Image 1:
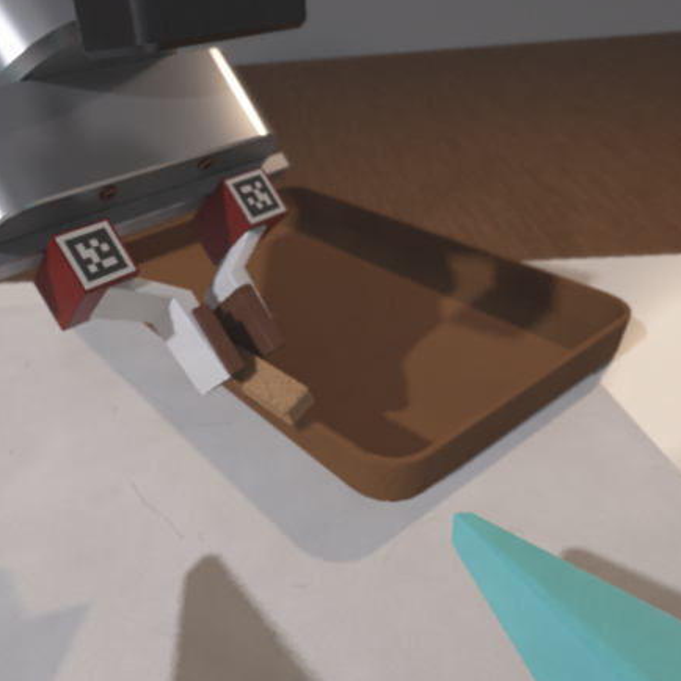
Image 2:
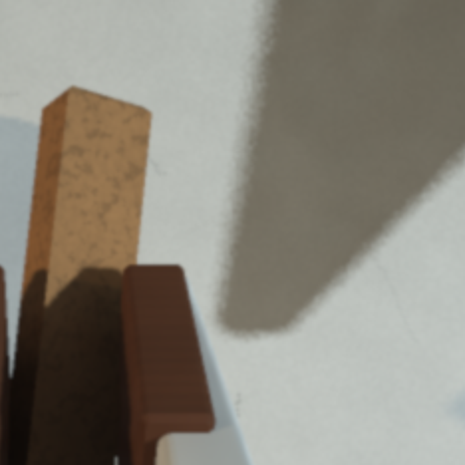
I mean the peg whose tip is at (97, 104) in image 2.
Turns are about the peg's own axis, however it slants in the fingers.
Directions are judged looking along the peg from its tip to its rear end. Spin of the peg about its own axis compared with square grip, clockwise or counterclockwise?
Counterclockwise
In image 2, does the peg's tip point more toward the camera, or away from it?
Away
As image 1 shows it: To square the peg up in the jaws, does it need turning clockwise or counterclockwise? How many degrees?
Clockwise, 25.0 degrees
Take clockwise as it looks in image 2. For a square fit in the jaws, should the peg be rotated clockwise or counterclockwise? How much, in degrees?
Counterclockwise, 25.0 degrees
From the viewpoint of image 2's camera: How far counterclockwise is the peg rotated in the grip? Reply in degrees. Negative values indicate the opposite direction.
-25.0
